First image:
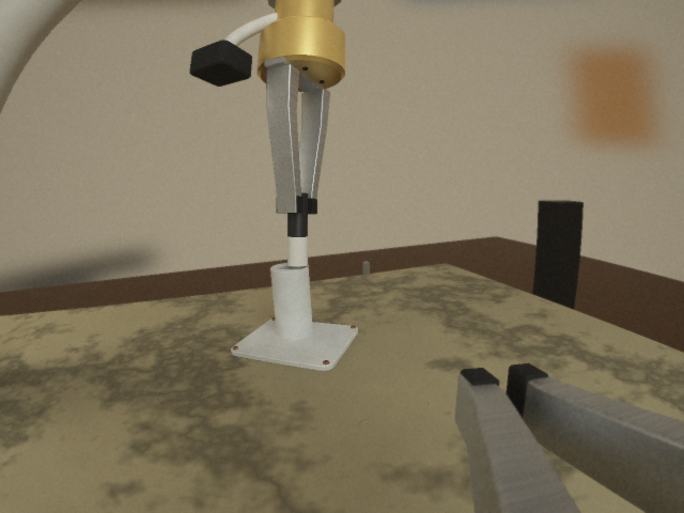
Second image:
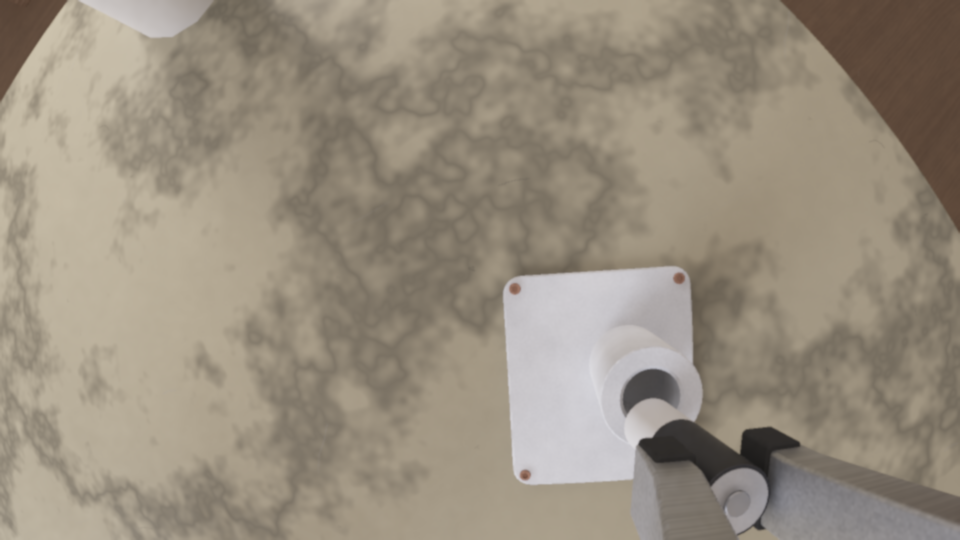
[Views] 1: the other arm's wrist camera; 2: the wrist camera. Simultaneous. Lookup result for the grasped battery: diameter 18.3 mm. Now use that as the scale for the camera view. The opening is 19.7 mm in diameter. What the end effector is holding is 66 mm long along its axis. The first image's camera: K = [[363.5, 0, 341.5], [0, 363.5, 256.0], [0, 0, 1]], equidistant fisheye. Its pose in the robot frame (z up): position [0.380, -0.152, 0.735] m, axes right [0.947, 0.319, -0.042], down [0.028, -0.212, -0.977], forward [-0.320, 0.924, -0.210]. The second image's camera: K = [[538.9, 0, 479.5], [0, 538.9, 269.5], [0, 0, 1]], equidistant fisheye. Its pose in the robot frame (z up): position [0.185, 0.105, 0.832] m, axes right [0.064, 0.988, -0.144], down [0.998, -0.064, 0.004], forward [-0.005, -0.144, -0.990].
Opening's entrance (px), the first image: (289, 266)
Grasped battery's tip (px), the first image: (297, 265)
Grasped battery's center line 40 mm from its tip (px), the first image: (297, 221)
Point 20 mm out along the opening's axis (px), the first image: (287, 245)
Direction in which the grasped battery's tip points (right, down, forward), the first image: [-0.01, 1.00, 0.08]
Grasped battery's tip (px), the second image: (650, 424)
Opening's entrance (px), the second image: (652, 398)
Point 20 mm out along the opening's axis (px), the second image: (663, 414)
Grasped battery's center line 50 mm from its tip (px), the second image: (710, 479)
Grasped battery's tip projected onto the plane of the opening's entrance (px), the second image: (649, 423)
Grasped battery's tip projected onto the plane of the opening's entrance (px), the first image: (297, 267)
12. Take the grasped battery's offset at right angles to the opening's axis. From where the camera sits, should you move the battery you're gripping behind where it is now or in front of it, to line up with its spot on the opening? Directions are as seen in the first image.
Behind
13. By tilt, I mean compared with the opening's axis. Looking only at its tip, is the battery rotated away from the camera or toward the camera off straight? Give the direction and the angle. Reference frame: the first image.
Toward the camera, 7.3°
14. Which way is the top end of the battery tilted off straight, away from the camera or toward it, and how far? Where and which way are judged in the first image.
Away from the camera, 7.3 degrees
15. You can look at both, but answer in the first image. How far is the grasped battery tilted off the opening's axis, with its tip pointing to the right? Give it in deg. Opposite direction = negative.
-4.0
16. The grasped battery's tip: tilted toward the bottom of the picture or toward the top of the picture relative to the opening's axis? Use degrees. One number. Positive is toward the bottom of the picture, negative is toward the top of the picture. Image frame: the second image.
0.3
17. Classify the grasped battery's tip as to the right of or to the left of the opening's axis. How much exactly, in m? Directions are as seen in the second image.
Left, 0.0004 m
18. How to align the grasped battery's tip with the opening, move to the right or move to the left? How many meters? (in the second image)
Right, 0.0004 m
